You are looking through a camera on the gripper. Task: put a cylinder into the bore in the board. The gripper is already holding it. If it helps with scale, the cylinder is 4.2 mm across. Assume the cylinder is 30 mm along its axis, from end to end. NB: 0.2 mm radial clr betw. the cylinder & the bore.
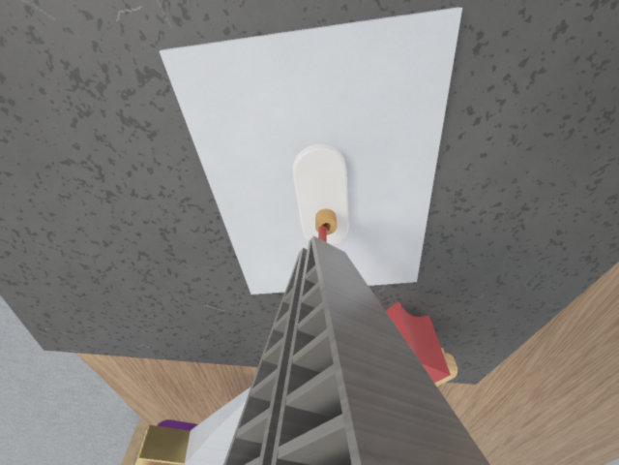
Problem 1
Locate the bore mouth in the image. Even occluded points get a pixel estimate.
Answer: (326, 226)

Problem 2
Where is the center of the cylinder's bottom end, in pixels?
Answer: (322, 228)

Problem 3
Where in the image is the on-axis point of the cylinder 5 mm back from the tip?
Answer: (322, 235)

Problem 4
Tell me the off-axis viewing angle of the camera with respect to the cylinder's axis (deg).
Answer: 40.1°

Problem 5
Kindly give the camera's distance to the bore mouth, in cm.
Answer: 14.0 cm

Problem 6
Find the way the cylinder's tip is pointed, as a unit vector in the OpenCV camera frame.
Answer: [0.03, -0.65, 0.76]

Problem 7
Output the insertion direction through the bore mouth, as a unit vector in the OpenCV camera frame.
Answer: [0.00, -0.63, 0.77]

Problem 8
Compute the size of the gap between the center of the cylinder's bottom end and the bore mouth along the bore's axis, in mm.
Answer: 0 mm

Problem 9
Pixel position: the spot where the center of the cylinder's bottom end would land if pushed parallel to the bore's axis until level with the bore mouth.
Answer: (322, 228)

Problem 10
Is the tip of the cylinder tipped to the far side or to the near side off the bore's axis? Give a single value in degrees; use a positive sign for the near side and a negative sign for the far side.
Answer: 1.4
